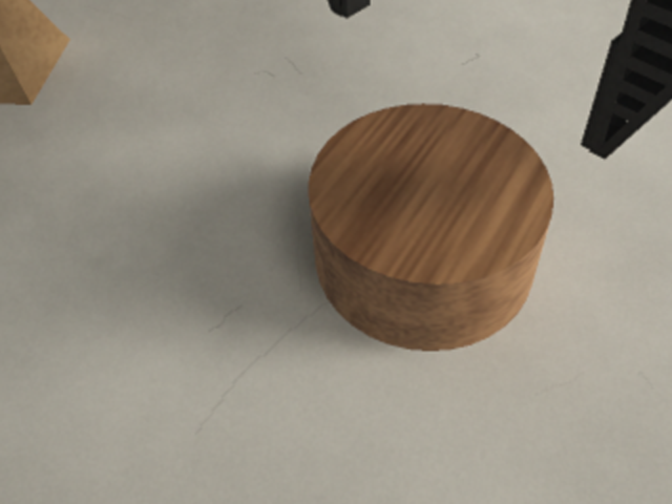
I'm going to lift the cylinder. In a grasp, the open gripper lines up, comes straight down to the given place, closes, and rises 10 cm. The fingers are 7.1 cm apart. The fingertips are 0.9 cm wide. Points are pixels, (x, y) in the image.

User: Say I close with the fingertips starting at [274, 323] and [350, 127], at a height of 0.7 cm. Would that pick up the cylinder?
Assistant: No.
